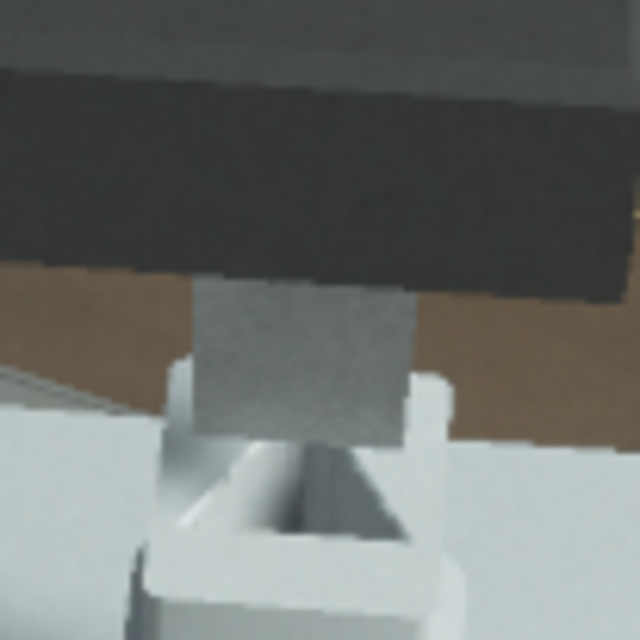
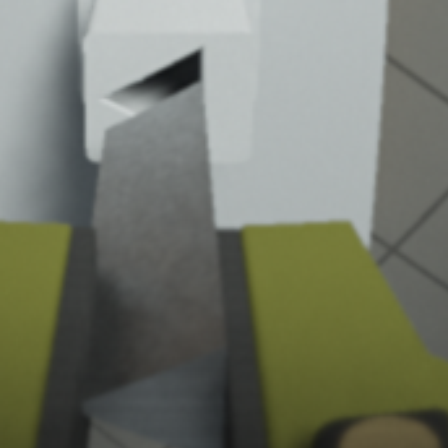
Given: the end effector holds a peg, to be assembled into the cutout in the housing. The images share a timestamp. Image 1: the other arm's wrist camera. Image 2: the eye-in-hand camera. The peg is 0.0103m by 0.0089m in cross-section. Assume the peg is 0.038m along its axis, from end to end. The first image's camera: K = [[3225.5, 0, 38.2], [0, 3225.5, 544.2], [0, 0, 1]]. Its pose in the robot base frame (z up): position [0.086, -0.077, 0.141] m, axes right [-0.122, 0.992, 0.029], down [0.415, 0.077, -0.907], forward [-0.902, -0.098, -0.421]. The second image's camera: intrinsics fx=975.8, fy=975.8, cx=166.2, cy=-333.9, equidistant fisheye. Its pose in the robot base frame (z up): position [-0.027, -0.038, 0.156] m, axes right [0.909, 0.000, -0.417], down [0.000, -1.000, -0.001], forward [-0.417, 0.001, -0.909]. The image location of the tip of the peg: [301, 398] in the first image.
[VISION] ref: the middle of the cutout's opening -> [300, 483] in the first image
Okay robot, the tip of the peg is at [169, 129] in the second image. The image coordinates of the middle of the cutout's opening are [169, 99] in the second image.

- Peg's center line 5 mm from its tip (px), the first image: [305, 327]
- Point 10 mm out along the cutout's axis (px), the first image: [307, 345]
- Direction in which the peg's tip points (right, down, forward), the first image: [0.03, 0.65, 0.76]
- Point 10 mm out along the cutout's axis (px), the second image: [169, 146]
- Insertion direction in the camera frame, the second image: [0.00, 0.00, 1.00]
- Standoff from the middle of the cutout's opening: 6.3 mm
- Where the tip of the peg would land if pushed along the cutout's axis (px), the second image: [169, 101]
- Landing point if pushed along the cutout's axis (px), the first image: [296, 484]
